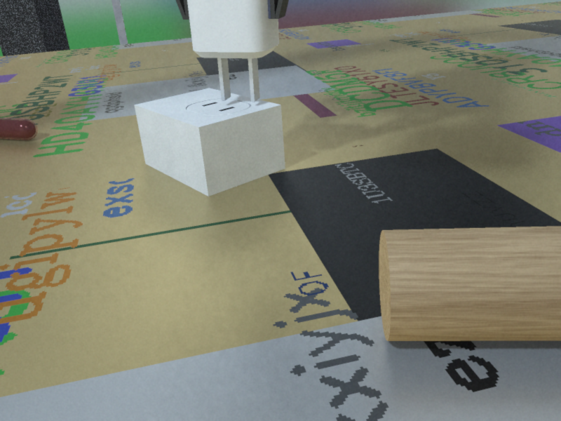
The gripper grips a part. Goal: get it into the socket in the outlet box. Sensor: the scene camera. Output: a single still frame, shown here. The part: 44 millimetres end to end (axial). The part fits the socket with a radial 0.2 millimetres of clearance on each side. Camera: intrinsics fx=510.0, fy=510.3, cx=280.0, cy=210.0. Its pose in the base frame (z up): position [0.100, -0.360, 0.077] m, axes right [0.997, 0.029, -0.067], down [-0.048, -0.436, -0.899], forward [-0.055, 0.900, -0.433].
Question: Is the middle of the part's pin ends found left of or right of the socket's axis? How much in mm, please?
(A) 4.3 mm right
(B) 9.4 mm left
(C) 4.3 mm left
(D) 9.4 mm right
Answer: D
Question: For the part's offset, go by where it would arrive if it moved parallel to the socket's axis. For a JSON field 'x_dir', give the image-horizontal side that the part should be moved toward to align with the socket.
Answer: left
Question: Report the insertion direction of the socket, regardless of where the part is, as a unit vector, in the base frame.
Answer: [0.00, 0.00, -1.00]
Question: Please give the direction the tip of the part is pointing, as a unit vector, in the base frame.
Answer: [-0.02, 0.02, -1.00]
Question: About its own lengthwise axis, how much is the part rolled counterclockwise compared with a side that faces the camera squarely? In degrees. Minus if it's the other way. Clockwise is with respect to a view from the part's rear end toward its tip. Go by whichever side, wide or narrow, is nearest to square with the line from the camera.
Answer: -23
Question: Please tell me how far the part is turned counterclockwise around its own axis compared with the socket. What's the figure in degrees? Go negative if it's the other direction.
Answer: 33
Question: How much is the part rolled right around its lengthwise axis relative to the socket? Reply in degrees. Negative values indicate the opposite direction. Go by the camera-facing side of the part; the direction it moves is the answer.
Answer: 33
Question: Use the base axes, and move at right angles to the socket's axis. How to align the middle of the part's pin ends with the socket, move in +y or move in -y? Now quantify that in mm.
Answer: -y, 1.2 mm
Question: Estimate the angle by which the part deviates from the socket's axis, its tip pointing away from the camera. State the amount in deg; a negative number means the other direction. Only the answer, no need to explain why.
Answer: 1
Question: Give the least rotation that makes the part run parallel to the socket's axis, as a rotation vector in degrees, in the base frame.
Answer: [-1, -1, 0]
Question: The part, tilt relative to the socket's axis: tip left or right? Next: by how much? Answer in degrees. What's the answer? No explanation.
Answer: Left, 1 degree
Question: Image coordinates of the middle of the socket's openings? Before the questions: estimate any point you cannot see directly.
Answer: (218, 106)
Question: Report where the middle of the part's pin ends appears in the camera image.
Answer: (240, 99)
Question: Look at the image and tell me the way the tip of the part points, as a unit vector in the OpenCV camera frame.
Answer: [0.04, 0.89, 0.45]
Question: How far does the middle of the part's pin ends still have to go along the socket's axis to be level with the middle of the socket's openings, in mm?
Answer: 1.9 mm
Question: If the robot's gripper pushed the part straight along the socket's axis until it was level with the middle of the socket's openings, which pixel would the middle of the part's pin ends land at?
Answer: (241, 104)
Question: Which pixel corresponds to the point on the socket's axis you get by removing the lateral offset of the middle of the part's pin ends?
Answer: (217, 101)
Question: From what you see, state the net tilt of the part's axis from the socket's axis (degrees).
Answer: 2 degrees
